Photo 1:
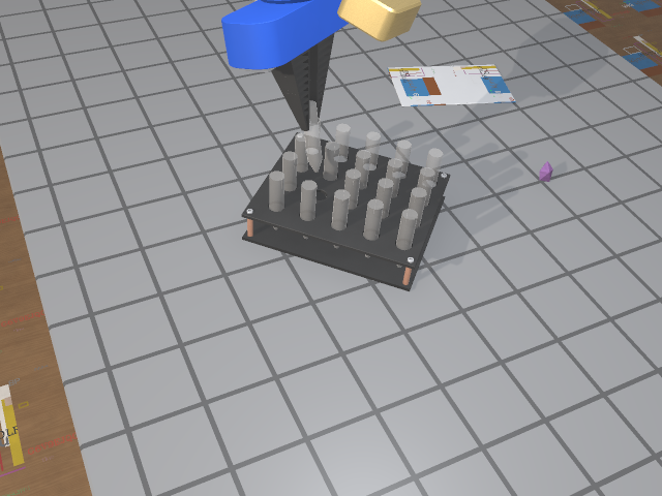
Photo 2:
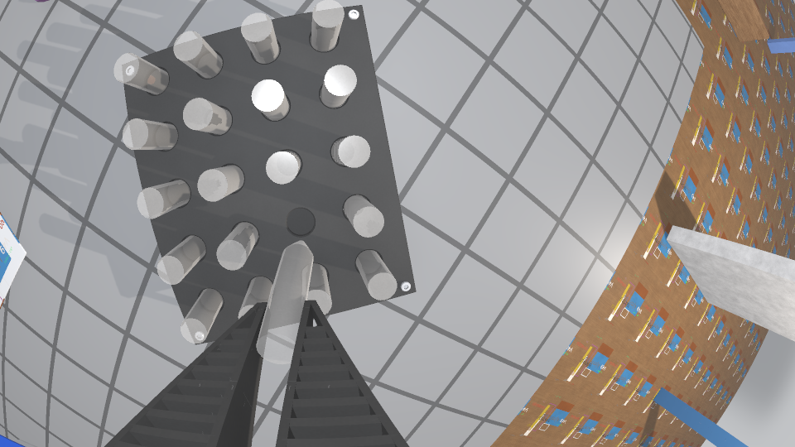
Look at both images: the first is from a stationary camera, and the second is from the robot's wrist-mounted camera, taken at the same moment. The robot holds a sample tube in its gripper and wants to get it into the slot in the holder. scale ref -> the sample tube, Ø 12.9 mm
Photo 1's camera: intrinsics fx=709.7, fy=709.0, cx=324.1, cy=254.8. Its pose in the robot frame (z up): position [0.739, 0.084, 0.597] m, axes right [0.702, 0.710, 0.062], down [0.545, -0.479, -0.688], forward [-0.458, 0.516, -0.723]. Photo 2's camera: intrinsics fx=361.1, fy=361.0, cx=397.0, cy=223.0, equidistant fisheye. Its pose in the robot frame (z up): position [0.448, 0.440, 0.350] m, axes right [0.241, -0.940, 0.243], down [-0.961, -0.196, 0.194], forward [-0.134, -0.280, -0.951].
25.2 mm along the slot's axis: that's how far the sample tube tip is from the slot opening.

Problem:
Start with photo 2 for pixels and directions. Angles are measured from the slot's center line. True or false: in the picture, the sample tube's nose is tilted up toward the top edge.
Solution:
True
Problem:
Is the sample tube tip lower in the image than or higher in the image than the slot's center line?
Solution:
lower
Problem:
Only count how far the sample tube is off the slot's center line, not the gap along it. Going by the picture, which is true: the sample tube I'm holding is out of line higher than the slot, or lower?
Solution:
lower
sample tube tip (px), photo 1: (316, 171)
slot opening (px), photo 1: (319, 194)
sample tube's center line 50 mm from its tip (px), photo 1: (310, 117)
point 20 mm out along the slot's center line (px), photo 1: (320, 177)
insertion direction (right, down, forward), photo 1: [-0.06, 0.69, 0.72]
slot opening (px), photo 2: (300, 222)
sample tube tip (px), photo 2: (301, 243)
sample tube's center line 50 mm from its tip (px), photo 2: (283, 321)
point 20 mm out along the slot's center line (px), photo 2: (299, 231)
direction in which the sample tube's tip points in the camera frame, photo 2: [-0.11, -0.44, 0.89]
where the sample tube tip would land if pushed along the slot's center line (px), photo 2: (302, 231)
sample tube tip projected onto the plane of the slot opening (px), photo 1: (314, 193)
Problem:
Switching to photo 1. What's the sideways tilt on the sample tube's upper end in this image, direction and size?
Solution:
Left, 9.6°
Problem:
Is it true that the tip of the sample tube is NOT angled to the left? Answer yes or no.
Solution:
yes
